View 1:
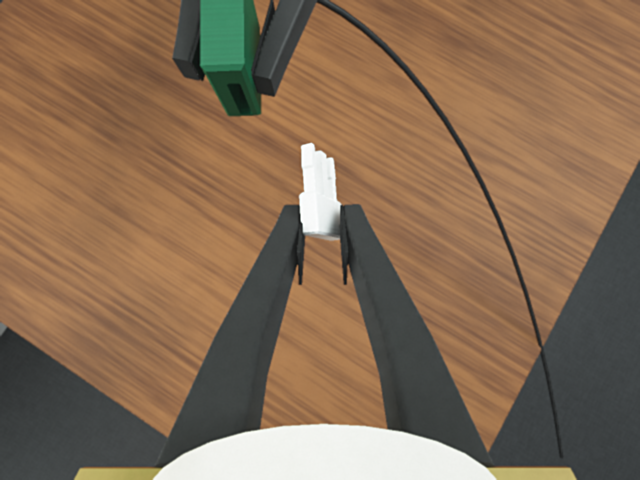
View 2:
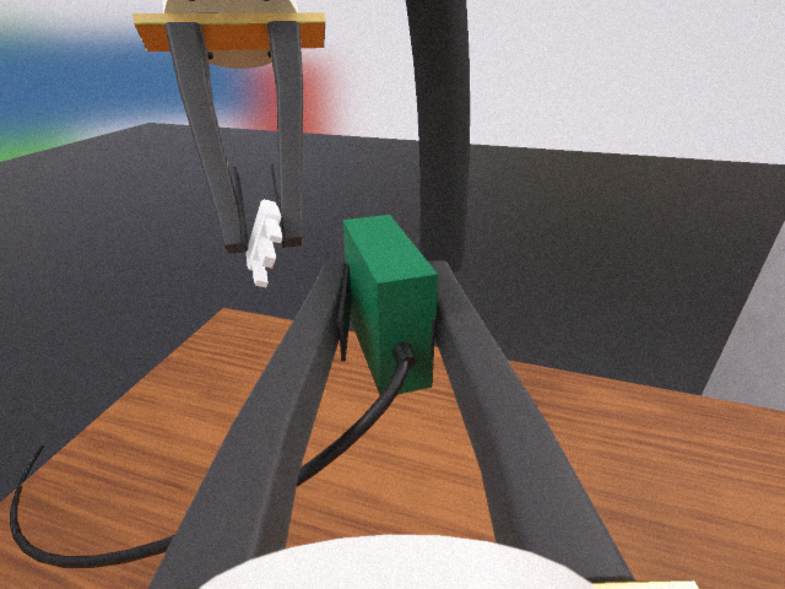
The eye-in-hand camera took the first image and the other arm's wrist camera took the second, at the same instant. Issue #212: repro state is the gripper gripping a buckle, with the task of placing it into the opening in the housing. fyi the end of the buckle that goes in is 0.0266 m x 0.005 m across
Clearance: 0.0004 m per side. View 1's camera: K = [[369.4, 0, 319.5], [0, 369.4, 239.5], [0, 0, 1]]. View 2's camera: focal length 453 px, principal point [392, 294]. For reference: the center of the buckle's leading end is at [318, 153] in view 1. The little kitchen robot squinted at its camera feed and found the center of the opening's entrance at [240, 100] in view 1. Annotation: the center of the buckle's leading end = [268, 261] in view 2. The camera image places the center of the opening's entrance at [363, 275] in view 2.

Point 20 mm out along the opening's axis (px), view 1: [240, 141]
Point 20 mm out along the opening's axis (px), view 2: [352, 254]
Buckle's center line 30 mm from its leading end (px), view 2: [262, 235]
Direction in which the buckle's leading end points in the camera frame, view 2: [0.32, 0.47, -0.82]
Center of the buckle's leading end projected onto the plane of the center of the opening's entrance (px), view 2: [272, 292]
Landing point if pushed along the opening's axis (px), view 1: [316, 98]
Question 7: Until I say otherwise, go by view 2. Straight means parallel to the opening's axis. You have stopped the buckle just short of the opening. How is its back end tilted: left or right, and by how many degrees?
Left, 2°
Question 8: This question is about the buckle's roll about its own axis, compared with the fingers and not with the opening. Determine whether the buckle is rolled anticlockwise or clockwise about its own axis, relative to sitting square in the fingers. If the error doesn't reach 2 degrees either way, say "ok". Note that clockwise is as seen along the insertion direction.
Anticlockwise
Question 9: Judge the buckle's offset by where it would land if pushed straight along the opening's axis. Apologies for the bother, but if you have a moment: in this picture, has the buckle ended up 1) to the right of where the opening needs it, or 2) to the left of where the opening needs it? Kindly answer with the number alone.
2
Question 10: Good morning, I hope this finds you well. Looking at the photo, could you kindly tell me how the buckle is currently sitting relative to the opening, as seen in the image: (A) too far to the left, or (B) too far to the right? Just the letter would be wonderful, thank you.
A
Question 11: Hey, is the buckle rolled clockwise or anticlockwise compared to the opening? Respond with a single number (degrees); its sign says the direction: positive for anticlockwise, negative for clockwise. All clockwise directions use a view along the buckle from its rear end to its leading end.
24
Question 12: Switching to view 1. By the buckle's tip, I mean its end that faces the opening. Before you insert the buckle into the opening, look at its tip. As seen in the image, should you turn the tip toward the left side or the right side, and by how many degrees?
The right side, 2 degrees
